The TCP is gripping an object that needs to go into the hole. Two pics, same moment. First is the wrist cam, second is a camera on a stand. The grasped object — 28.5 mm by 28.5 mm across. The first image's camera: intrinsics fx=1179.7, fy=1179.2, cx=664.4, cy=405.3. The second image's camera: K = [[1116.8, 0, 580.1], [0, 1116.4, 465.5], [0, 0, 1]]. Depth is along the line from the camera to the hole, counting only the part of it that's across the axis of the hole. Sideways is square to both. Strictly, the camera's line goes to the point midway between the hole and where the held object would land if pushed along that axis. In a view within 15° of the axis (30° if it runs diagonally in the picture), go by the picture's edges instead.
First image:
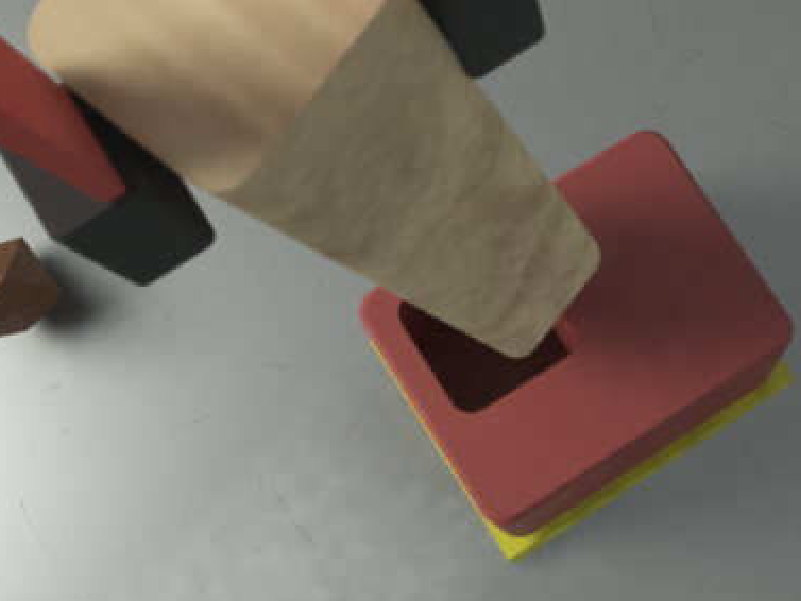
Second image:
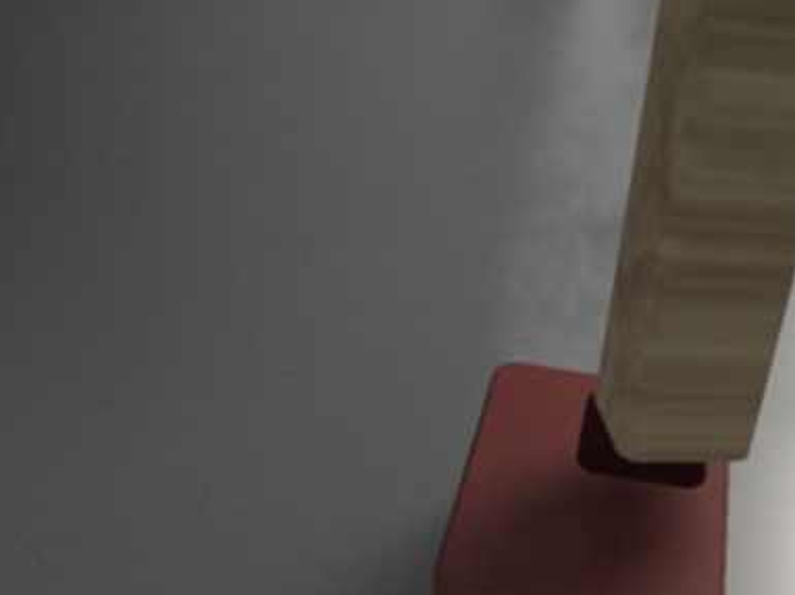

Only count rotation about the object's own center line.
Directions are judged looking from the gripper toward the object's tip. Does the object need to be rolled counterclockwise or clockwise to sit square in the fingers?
Clockwise

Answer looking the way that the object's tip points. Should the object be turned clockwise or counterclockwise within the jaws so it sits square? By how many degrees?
18° clockwise

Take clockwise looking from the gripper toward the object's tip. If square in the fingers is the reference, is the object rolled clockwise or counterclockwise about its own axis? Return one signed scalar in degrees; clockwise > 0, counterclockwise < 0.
-18
